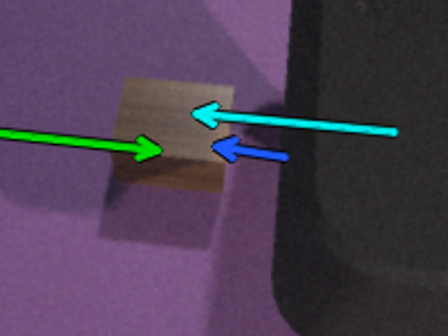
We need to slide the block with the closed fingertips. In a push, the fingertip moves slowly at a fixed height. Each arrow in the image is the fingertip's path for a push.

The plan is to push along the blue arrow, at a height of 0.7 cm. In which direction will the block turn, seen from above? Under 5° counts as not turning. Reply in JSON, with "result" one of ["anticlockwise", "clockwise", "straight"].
{"result": "straight"}
